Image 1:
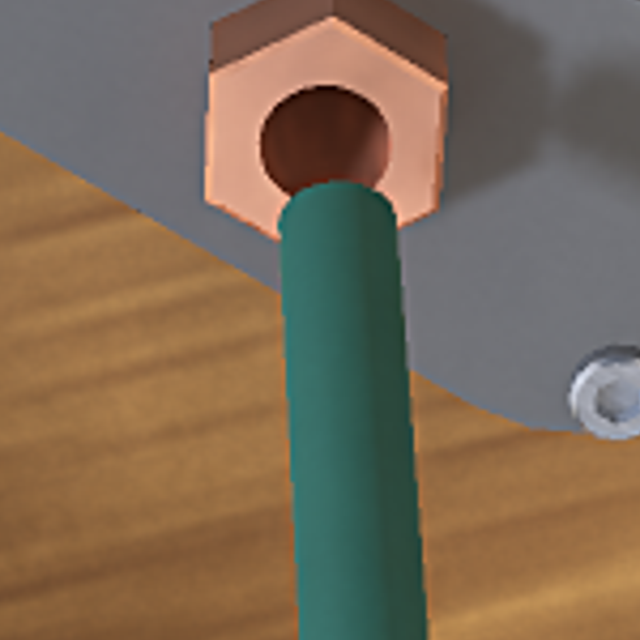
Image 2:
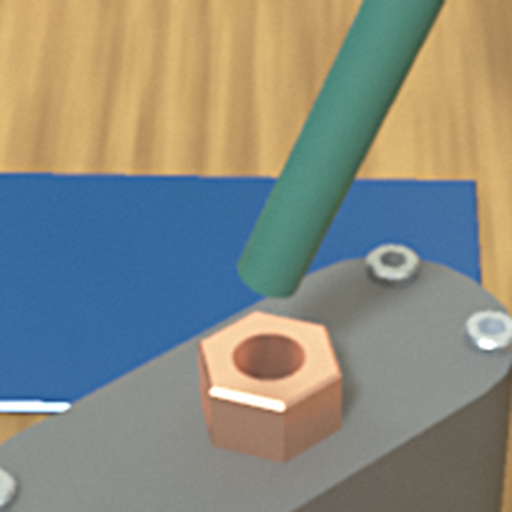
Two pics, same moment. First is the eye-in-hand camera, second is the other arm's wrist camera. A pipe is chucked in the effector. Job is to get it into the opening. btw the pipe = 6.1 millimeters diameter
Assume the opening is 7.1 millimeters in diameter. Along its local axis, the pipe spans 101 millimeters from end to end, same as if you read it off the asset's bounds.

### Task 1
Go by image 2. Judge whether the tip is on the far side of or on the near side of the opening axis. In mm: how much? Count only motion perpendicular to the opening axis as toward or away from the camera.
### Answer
far side, 0.6 mm
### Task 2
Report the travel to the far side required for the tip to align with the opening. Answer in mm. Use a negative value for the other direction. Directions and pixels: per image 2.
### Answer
-0.6
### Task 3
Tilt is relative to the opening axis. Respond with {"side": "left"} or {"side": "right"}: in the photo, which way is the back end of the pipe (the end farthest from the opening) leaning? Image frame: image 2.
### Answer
{"side": "right"}
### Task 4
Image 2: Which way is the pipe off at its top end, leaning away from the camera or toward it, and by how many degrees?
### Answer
Toward the camera, 4°
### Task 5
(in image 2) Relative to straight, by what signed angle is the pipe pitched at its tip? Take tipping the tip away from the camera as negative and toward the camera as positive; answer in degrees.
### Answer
-4°
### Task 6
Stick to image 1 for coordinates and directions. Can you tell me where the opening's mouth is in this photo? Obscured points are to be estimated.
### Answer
(325, 146)
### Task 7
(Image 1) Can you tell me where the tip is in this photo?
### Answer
(337, 222)
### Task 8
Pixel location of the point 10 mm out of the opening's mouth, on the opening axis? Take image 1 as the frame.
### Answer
(325, 228)
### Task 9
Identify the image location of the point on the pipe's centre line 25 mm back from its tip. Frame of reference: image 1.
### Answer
(362, 610)
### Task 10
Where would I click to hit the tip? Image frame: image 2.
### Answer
(268, 274)
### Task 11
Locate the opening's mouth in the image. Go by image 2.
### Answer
(268, 356)
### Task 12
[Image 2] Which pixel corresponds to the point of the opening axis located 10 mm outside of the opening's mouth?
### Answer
(267, 274)
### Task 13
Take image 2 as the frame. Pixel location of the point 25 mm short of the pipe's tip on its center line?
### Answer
(371, 66)
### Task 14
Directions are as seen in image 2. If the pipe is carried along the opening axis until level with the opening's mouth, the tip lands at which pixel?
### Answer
(270, 352)
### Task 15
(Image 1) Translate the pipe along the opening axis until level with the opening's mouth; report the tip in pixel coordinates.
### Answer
(336, 145)
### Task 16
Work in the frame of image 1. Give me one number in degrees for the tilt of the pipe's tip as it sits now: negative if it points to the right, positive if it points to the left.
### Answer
+2°
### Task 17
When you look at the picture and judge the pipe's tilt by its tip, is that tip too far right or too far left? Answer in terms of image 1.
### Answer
The tip is too far left.
